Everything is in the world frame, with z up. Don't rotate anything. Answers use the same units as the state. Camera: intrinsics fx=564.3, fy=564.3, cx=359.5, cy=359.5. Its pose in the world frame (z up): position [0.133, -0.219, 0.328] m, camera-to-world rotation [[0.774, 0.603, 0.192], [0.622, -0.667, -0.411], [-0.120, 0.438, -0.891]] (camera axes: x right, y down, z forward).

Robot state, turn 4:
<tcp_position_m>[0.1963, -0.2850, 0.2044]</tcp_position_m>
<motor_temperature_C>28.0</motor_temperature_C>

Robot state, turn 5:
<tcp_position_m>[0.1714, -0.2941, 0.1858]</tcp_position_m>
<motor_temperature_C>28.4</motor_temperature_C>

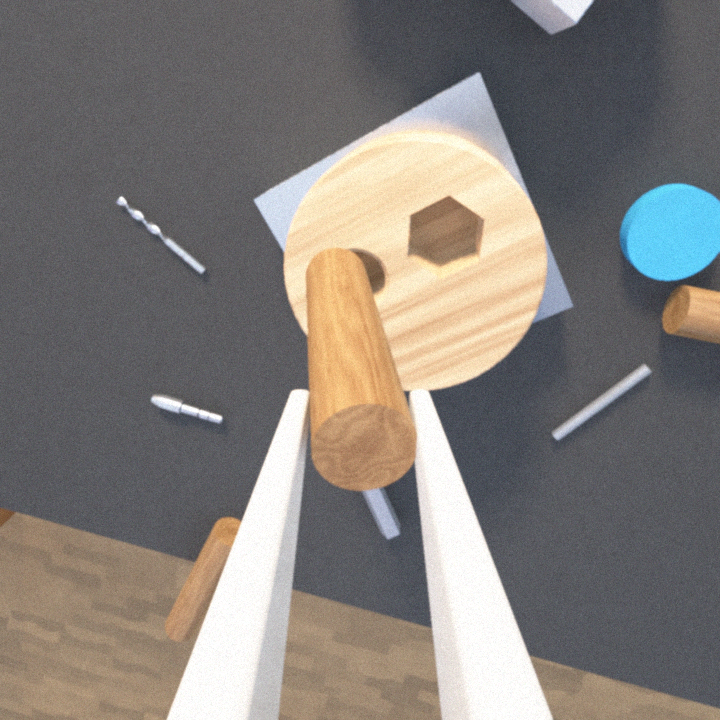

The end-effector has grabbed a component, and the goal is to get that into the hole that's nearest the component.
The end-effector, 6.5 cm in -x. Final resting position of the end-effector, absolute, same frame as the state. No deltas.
[0.1064, -0.2941, 0.1858]
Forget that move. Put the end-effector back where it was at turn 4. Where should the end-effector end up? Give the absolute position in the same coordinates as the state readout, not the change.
[0.1963, -0.2850, 0.2044]
